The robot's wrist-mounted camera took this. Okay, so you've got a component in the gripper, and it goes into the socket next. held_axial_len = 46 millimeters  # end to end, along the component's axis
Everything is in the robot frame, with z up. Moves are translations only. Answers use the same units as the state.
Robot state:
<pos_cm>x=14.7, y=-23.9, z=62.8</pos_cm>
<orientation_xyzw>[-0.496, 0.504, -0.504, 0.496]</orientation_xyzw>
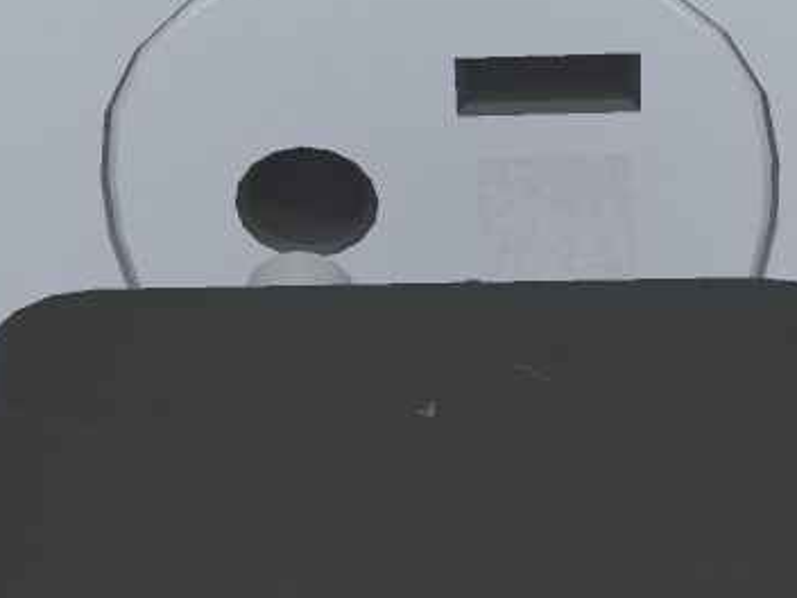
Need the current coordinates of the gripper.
x=14.7, y=-23.9, z=62.8
